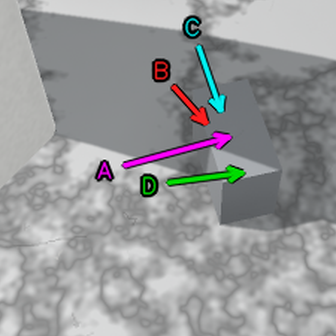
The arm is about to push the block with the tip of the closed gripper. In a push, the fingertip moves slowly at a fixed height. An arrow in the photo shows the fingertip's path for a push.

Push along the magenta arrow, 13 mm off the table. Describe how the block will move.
It slides, and turns clockwise by about 45° (seen from above).
